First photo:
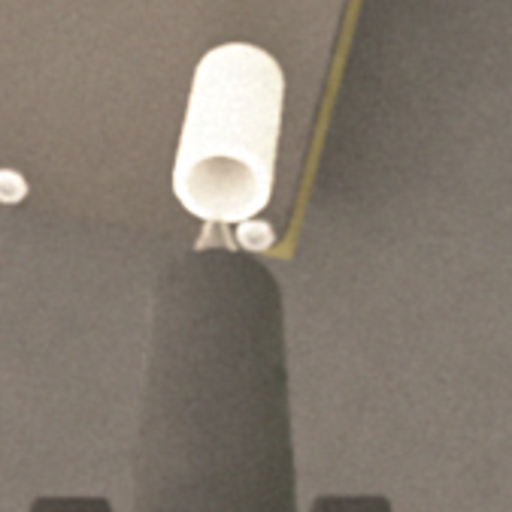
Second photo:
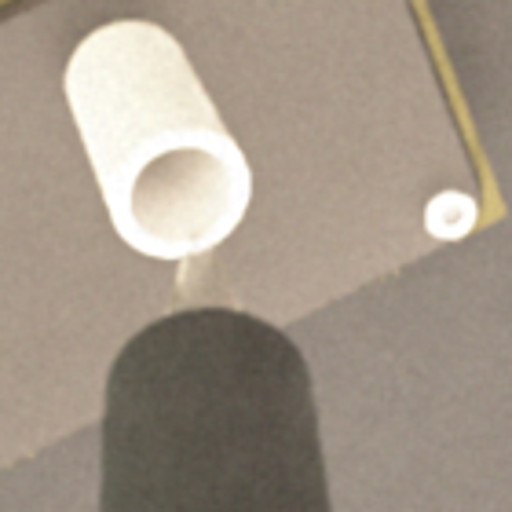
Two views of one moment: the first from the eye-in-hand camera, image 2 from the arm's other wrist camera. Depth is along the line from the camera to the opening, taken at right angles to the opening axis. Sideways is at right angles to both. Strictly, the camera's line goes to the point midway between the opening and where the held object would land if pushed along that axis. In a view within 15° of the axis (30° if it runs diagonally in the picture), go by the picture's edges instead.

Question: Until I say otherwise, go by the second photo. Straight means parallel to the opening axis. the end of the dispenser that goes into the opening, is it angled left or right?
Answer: right
